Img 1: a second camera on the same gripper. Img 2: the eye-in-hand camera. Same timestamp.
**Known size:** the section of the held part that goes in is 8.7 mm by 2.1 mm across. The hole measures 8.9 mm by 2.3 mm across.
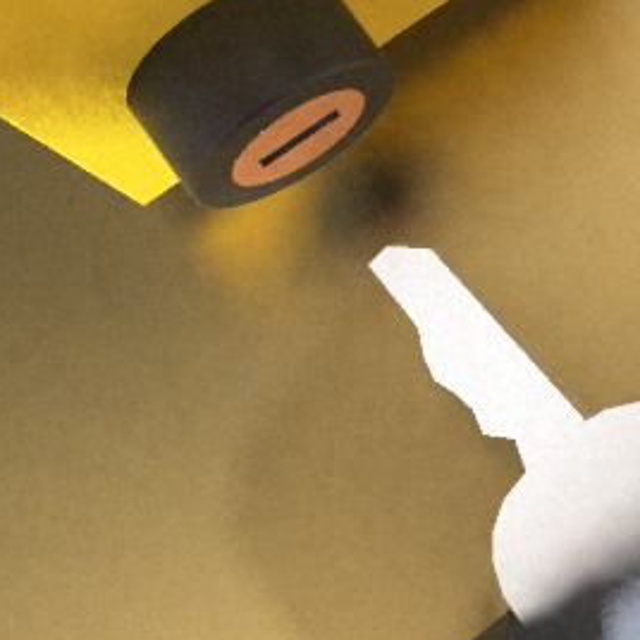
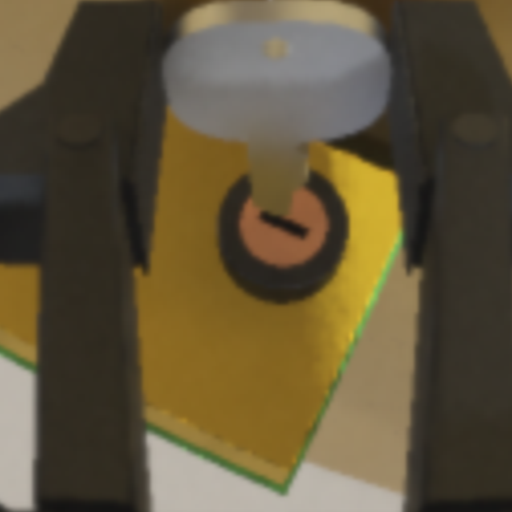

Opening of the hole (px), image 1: [299, 138]
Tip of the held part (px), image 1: [382, 253]
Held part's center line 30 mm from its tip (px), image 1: [598, 493]
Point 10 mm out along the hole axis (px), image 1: [358, 218]
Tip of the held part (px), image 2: [281, 208]
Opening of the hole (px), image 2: [283, 224]
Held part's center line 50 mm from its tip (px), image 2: [275, 18]
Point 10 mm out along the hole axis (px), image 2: [285, 205]
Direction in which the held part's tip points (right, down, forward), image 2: [0.02, 0.56, 0.83]
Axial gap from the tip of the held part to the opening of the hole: 14.6 mm
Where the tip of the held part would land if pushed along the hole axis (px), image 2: [278, 235]
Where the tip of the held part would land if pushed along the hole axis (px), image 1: [293, 132]
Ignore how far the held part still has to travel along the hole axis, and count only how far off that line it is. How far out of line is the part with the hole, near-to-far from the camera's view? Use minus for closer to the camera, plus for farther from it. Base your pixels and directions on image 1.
-2.1 mm
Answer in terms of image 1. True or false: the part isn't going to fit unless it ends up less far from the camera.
False
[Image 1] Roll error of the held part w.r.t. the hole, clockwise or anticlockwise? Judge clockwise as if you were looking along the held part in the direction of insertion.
Anticlockwise
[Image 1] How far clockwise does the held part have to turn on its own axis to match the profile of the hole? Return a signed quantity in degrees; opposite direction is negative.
25
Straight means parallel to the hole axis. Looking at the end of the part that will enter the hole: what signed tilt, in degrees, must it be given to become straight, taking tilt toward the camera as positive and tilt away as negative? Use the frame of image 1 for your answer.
-5°
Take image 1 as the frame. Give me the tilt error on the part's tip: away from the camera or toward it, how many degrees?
Toward the camera, 5°
